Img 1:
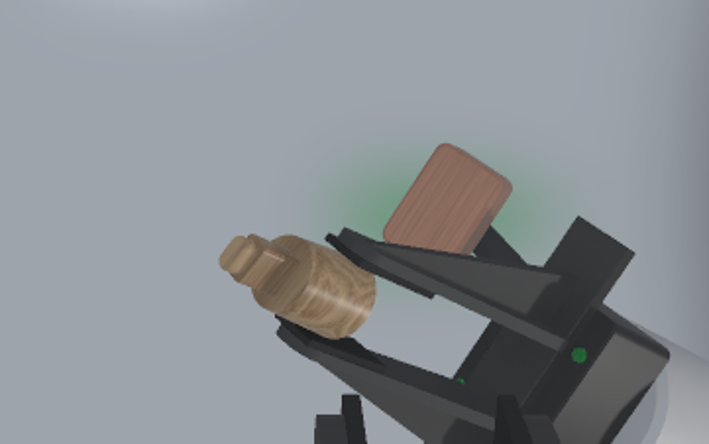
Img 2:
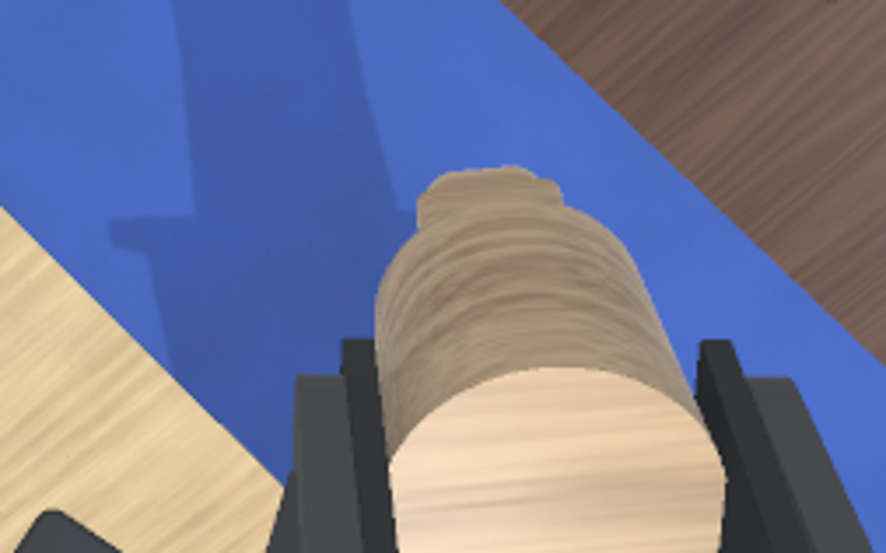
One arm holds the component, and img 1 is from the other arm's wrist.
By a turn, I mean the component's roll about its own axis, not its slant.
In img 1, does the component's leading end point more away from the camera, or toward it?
toward
